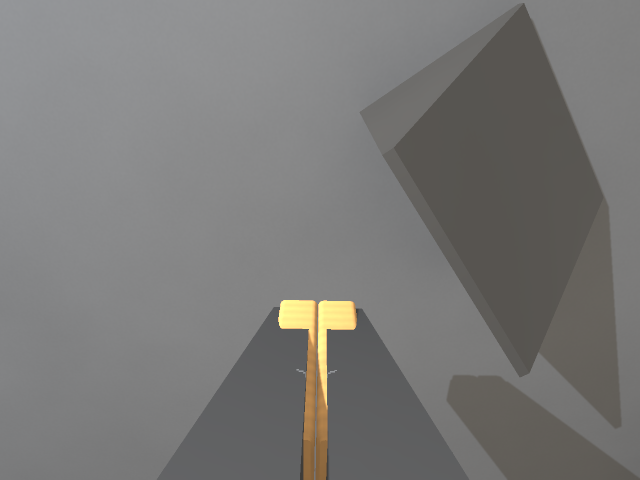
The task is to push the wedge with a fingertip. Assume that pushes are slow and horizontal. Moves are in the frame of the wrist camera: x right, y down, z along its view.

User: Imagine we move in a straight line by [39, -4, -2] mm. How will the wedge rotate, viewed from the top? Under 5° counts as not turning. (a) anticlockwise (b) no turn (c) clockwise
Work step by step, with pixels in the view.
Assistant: The push goes from [317, 321] to [519, 301].
In the view, it goes mostly right.
The center of mass is at [481, 185]. Projected to the push's height, it's at [527, 226].
The push's line passes below the center of mass.
Pushing right, below the center of mass, turns it counterclockwise.
Answer: a

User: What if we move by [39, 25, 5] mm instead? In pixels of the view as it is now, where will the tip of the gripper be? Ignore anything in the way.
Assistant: [505, 436]

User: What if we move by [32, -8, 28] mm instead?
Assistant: [440, 269]
